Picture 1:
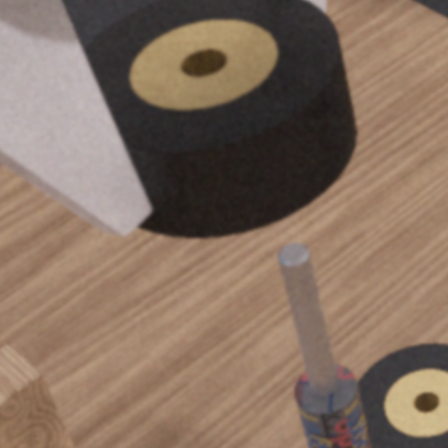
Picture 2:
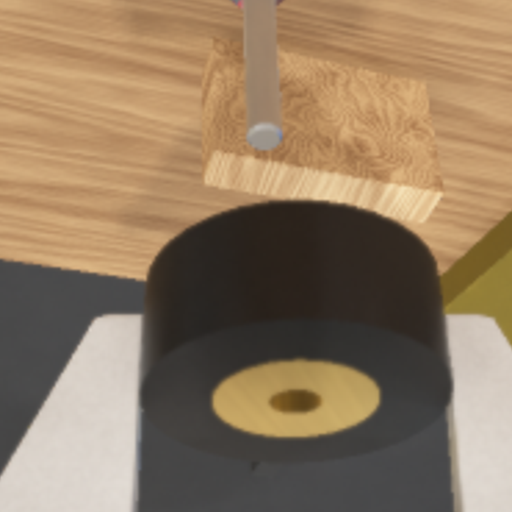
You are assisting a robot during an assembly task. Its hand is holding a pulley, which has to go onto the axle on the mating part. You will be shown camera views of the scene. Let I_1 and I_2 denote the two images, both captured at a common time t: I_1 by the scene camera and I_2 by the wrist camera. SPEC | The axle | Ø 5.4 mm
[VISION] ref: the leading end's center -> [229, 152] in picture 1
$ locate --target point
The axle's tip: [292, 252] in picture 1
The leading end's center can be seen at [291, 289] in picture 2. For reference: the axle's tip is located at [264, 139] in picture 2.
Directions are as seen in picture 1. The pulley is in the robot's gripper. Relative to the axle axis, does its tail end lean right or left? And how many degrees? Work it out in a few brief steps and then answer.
Leading end at [229, 152]
10 mm back along its center line: [215, 102]
If it were straight, that would be at [216, 103]
The difference has a component of 0.9 px left
At about 6.68 px/mm, that's 0.9 / 6.68 = 0.1 mm
Its tail end leans asin(0.1 / 10) = 1° that way, so its leading end points right
So: left, 1°
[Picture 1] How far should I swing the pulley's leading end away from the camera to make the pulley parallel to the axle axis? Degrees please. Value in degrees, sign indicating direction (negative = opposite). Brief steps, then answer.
If it were straight, the pulley would be seen about 50° from end-on
It's seen about 52° from end-on
Its tail end leans 52 - 50 = 2° away from the camera, so its leading end points towards the camera
So: 2
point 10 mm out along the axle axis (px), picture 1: [282, 209]
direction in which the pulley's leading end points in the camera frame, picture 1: [0.09, 0.75, 0.65]
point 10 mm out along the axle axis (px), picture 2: [267, 190]
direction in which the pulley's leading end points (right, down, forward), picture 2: [-0.01, -0.87, 0.49]
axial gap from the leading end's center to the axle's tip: 23.6 mm
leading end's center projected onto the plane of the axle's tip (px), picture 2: [284, 164]
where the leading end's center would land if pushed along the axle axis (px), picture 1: [256, 255]
